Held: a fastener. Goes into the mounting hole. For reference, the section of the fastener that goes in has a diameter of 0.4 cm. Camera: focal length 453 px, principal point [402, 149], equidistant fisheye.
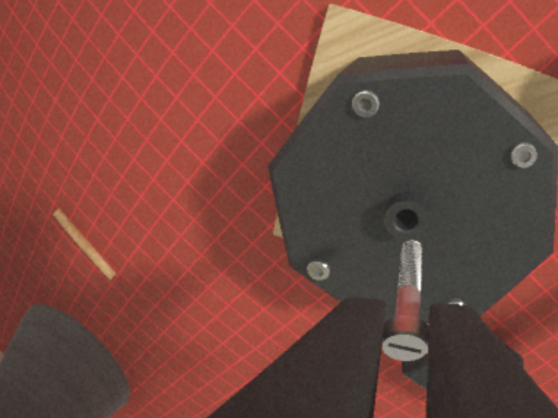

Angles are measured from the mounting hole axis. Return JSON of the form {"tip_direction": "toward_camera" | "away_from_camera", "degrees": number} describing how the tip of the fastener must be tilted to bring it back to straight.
{"tip_direction": "away_from_camera", "degrees": 9}

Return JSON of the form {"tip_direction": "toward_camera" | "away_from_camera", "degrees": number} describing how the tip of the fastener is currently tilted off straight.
{"tip_direction": "toward_camera", "degrees": 9}

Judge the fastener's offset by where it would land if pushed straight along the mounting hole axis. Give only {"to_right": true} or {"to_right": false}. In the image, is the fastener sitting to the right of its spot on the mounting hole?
{"to_right": true}

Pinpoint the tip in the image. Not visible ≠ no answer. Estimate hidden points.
[412, 247]

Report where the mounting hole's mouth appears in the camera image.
[406, 221]

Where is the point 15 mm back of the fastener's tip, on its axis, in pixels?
[408, 305]

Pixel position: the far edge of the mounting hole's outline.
[405, 231]

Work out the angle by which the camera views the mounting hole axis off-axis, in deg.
28 degrees

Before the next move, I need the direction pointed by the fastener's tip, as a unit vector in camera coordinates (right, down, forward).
[0.06, -0.47, 0.88]

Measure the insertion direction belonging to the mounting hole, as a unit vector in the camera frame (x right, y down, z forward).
[0.05, -0.32, 0.95]

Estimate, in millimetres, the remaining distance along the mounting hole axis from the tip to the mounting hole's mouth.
10.5 mm

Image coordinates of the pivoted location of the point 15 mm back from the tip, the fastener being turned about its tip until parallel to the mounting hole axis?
[408, 294]

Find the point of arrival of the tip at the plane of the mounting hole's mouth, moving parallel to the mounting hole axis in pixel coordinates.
[413, 222]

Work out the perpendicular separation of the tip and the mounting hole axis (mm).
1.6 mm
